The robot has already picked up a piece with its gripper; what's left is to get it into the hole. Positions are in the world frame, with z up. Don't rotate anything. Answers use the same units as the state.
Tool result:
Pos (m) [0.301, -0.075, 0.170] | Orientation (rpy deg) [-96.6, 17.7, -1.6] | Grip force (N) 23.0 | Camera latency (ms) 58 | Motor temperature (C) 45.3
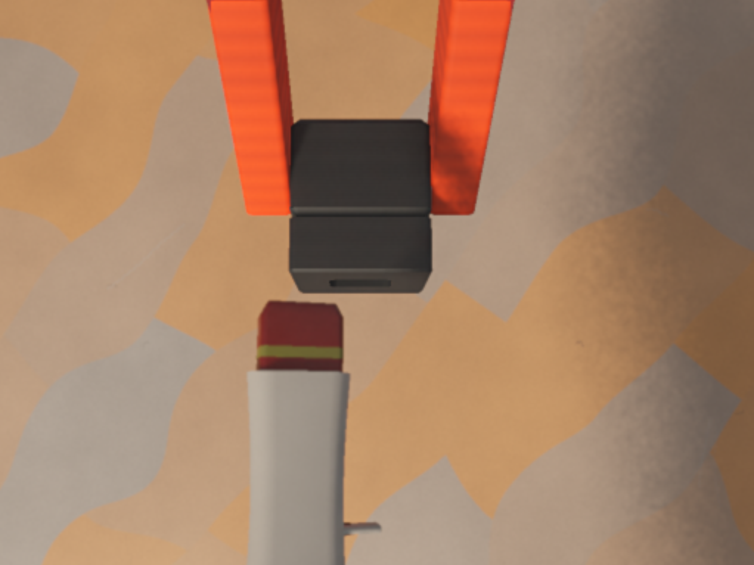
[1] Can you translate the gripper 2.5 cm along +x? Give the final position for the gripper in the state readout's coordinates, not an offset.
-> [0.326, -0.075, 0.170]
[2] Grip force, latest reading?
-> 23.0 N
